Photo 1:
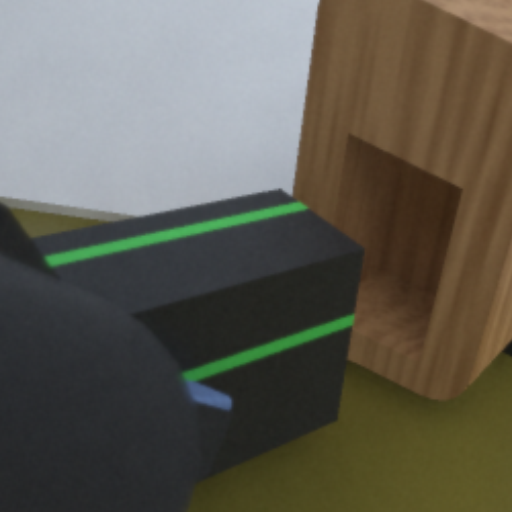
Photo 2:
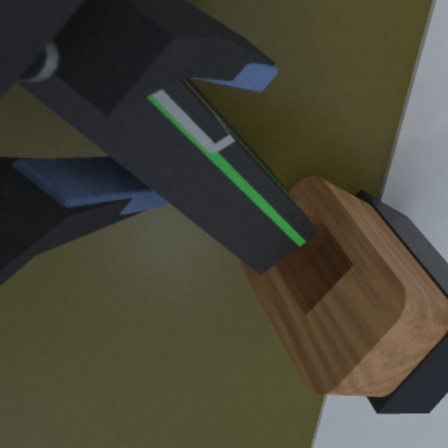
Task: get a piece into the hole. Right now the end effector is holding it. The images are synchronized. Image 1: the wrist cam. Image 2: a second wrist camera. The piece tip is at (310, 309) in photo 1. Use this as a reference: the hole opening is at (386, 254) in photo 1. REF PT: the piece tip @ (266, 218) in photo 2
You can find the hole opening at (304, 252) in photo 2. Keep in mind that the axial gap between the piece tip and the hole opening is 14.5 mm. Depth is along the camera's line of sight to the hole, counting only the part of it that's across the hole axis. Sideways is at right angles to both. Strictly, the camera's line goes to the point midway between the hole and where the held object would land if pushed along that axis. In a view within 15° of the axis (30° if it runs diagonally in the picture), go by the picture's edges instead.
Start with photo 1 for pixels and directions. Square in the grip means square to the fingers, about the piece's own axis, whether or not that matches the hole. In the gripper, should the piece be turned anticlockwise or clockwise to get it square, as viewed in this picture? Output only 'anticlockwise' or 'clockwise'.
clockwise

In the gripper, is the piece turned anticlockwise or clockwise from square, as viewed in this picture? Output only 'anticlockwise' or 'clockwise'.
anticlockwise

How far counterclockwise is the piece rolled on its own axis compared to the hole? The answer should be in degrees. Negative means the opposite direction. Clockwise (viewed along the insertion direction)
2

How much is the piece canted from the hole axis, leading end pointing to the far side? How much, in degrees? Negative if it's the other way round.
-10

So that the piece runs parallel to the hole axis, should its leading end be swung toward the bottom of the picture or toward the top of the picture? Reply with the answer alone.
up

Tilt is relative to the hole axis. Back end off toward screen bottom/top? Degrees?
Toward screen top, 14°

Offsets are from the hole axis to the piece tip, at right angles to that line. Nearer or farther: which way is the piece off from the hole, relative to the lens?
Farther

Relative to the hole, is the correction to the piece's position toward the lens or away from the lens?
Toward the lens
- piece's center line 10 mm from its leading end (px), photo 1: (251, 329)
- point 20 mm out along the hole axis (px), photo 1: (311, 307)
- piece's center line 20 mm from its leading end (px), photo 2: (221, 174)
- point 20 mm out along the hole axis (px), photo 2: (247, 232)
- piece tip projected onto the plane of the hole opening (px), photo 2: (305, 234)
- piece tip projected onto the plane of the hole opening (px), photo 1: (363, 272)

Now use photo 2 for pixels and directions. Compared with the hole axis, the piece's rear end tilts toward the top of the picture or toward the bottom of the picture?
up

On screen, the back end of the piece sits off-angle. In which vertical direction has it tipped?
Up

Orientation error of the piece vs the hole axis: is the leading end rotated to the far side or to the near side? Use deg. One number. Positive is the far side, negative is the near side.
7

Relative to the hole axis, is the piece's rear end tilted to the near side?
yes
